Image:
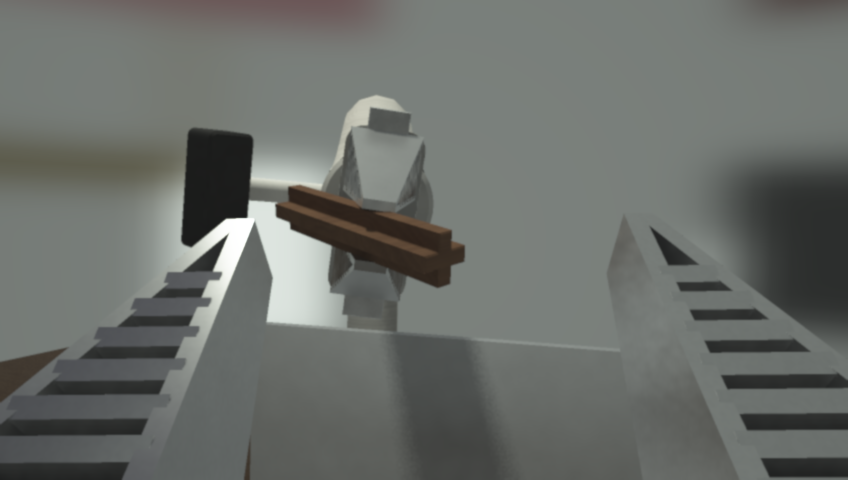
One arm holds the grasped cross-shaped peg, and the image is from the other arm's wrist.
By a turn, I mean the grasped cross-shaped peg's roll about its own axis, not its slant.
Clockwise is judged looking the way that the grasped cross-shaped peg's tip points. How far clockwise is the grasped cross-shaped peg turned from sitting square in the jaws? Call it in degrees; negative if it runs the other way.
11
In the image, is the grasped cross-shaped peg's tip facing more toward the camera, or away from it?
toward
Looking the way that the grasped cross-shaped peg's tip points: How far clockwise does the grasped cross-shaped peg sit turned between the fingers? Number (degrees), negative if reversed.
11
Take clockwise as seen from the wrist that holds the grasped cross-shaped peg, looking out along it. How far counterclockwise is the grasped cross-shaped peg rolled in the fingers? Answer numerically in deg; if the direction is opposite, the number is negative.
-11
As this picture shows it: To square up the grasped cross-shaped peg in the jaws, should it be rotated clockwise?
yes
